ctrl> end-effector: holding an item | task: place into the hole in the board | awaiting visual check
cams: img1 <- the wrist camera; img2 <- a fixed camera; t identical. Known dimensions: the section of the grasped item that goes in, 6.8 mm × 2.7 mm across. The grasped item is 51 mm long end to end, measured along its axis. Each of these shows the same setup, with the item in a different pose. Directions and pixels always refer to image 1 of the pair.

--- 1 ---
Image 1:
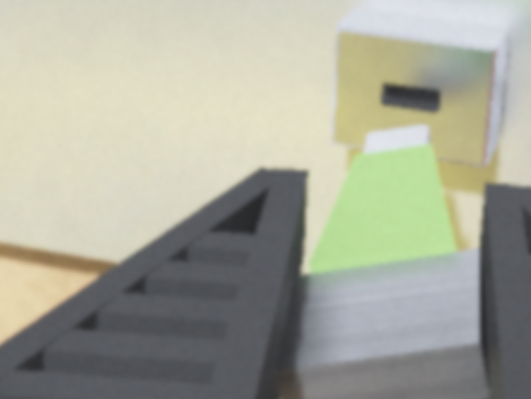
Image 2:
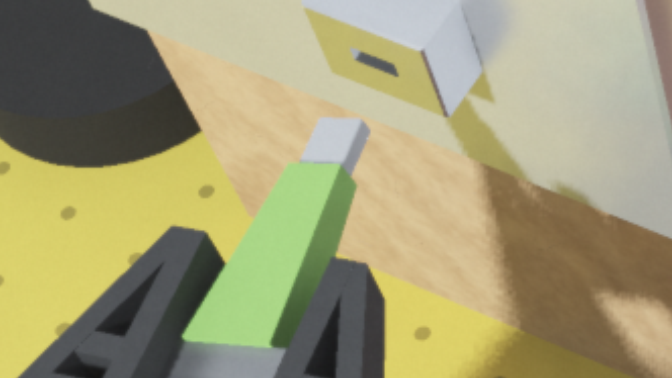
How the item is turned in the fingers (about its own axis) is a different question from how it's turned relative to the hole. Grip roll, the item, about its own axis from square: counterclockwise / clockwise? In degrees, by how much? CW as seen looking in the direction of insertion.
Counterclockwise, 14 degrees
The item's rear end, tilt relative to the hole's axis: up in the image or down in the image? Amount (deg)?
Down, 2 degrees

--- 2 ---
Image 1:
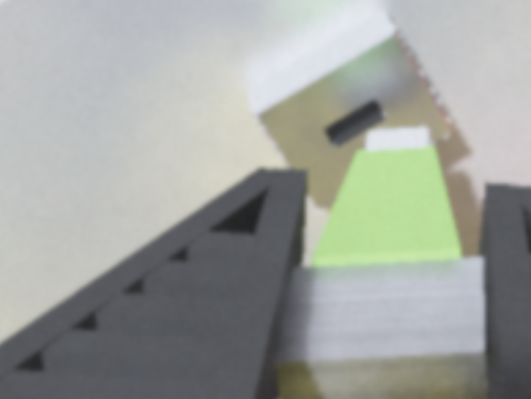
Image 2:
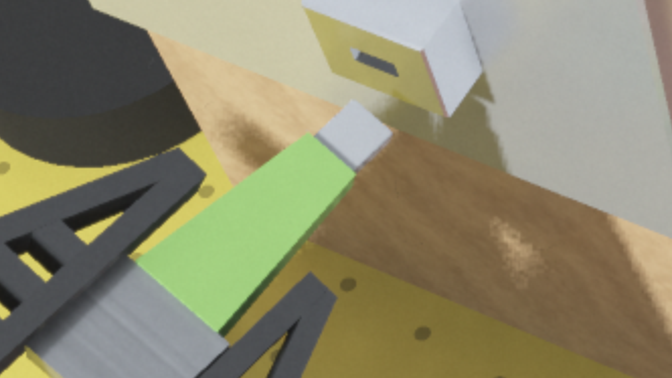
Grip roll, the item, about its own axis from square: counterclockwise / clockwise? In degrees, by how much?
Counterclockwise, 8 degrees

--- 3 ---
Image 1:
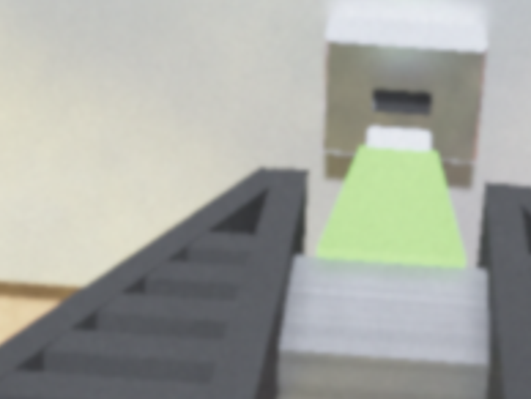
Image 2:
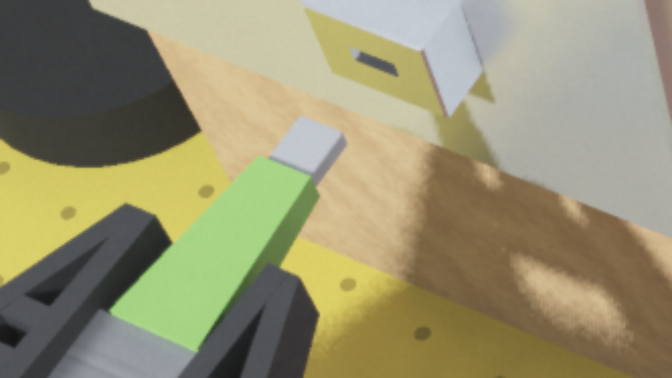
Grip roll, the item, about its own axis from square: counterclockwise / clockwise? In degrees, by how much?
0 degrees
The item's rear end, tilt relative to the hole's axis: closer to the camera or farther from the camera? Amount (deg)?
0 degrees

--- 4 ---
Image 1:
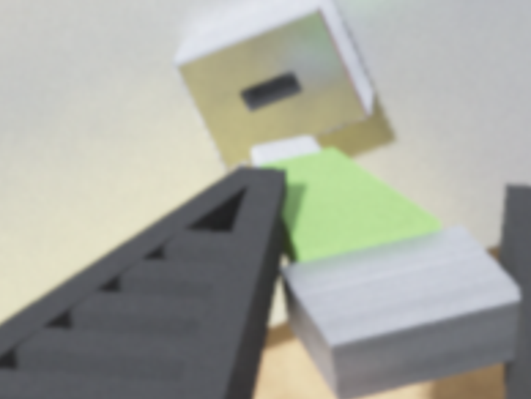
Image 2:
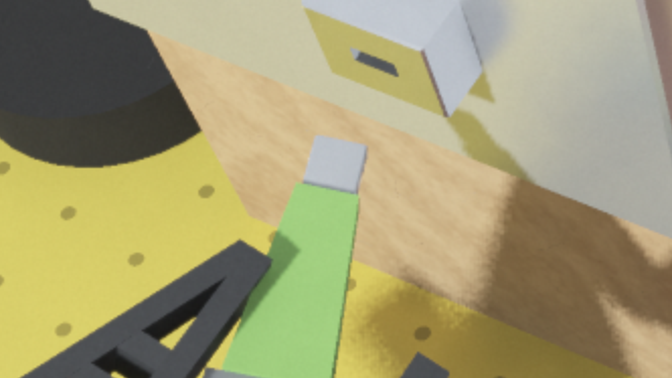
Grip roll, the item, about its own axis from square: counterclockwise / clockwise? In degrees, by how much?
Counterclockwise, 11 degrees
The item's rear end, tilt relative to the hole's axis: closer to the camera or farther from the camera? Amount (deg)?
Closer, 9 degrees
